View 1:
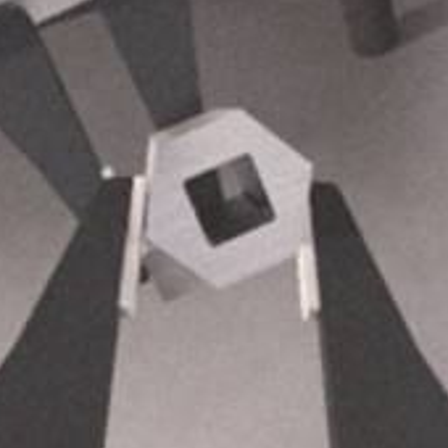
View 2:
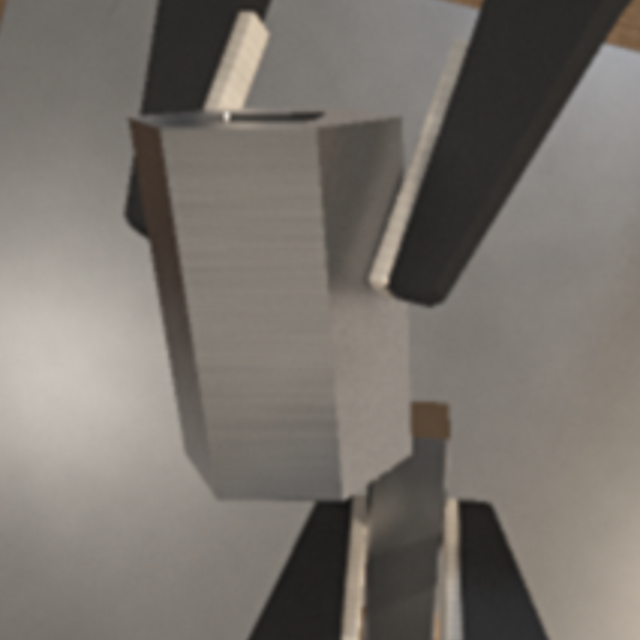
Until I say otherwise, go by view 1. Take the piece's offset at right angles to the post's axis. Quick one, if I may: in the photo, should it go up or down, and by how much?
Down, 21.4 mm
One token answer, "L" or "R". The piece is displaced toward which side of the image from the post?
R
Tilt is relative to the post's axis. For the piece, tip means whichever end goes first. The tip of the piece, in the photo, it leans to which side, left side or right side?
left
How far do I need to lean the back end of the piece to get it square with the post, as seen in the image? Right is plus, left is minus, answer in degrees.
-5°
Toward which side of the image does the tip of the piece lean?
Left
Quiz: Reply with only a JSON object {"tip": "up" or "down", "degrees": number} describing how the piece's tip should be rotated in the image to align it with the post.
{"tip": "down", "degrees": 2}
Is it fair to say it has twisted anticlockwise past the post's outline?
No
